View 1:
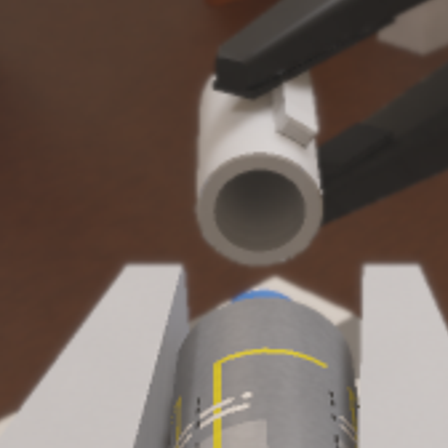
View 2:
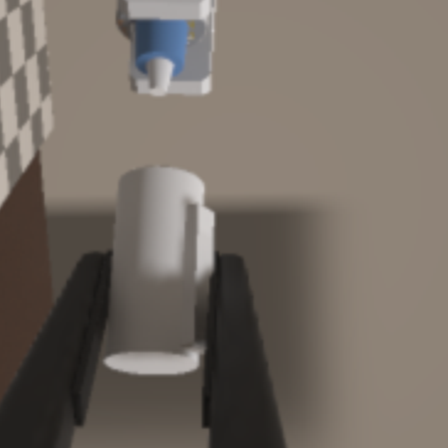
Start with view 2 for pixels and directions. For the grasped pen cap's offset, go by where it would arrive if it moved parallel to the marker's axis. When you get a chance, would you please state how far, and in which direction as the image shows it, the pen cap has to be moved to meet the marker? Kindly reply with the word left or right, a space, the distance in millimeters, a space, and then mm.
left 1.4 mm

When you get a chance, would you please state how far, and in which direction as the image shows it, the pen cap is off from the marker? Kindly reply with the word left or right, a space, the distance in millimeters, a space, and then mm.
right 1.4 mm

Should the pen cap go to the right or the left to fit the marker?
It should go to the left.
